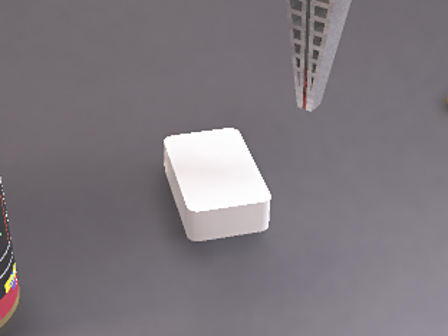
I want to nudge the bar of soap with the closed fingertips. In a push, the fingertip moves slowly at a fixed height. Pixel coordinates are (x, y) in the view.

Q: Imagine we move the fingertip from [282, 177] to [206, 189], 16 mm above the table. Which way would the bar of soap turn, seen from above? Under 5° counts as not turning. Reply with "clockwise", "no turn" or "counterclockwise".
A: clockwise
